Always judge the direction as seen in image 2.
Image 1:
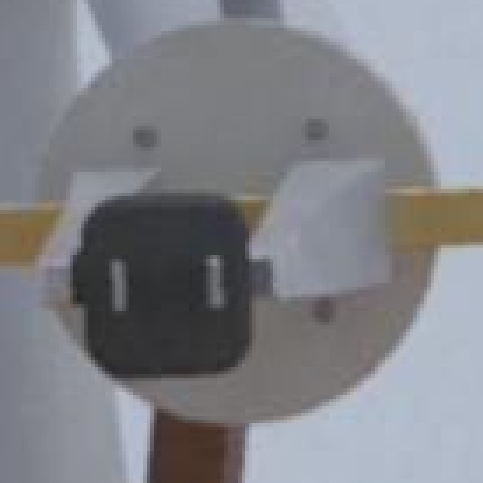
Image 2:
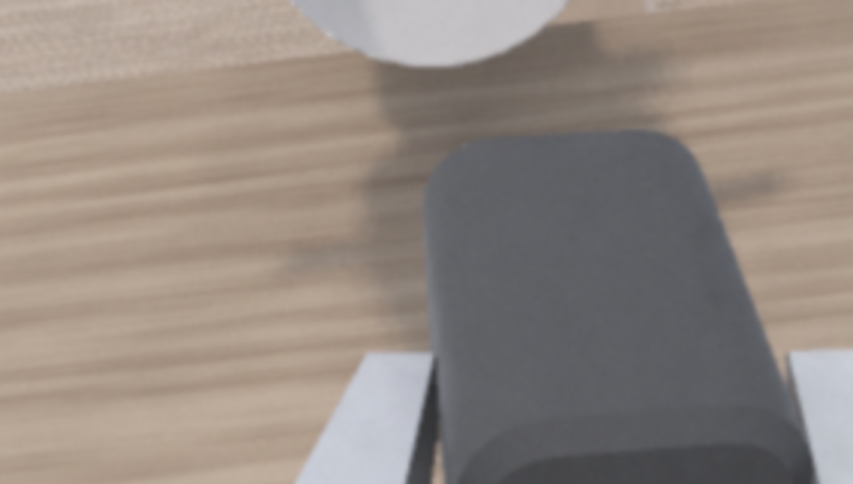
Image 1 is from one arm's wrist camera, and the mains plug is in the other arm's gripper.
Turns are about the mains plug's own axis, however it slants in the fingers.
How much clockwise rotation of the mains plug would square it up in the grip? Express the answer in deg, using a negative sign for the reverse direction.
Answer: 0
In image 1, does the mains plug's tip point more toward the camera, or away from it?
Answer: toward
